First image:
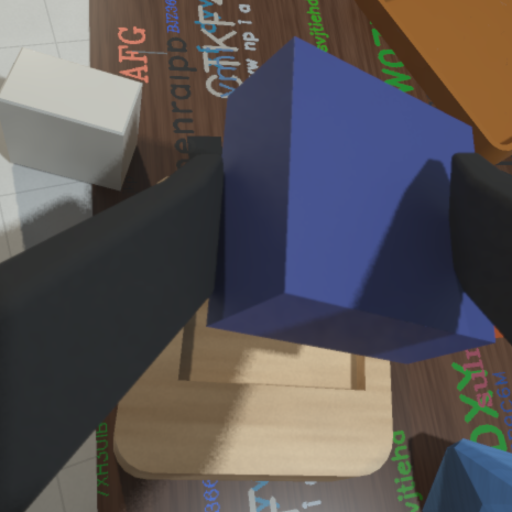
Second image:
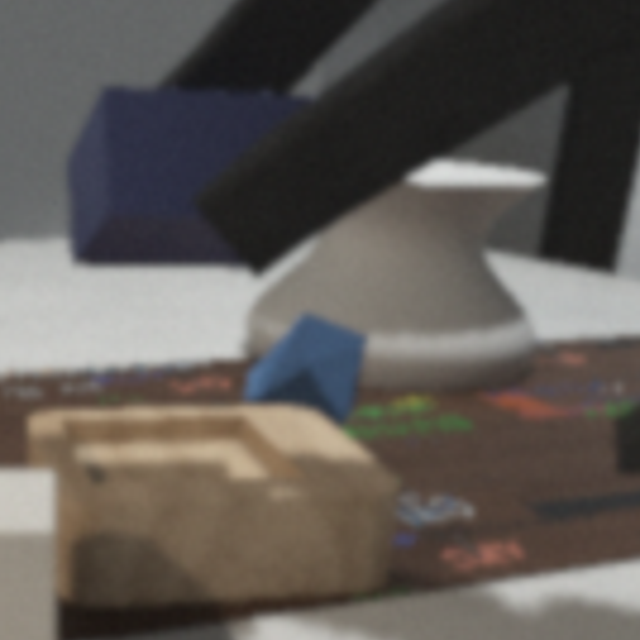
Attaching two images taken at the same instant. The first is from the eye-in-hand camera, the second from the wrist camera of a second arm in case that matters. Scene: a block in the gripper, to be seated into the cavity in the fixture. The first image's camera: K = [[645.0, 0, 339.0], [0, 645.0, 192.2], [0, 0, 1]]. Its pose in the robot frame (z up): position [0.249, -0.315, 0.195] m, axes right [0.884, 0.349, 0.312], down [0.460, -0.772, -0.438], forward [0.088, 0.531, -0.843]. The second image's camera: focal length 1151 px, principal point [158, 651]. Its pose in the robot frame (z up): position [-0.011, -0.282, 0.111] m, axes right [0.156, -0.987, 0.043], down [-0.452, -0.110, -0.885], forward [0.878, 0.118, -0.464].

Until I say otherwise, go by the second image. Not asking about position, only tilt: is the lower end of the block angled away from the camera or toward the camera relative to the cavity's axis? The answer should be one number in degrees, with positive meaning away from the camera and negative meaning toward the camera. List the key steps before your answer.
If it were straight, the block would be seen about 82° from end-on
It's seen about 102° from end-on
Its upper end leans 102 - 82 = 20° away from the camera, so its lower end points toward the camera
=> -20
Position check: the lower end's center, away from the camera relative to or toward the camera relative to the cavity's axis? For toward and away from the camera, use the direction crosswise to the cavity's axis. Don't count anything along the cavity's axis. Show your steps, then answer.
The second image: lower end at [196, 245], cavity at [175, 446]
The first image: lower end at [318, 232], cavity at [279, 293]
Let g be the gap along the axis, d the offset away from the second image's camera, and s the offset to the right in the second image
s ≈ 2.4 mm
In the second image it looks 45.1 mm out along the axis: 0.95 g + 0.3 d = 45.1
In the first image it looks -1.1 mm across the axis (right is positive): 0.95 d + 0.32 s = -1.1
Solving: g = 48.1 mm, d = -2.0 mm
=> Toward
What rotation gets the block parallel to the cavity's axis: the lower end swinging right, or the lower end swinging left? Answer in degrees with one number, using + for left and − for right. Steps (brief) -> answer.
Lower end at [196, 245]
20 mm back along its center line: [193, 153]
If it were straight, that would be at [201, 149]
The difference has a component of 7.3 px left
At about 4.51 px/mm, that's 7.3 / 4.51 = 1.6 mm
Its upper end leans asin(1.6 / 20) = 5° that way, so its lower end points right
=> 5
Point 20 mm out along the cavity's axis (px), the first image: [297, 269]
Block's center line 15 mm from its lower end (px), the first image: [364, 209]
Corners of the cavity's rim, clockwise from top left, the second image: [58, 419], [243, 414], [305, 476], [92, 483]
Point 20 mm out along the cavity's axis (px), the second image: [179, 365]
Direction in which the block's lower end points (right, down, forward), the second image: [0.03, 0.99, 0.13]
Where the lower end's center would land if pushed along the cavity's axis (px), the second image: [184, 449]
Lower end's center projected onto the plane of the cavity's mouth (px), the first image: [270, 299]
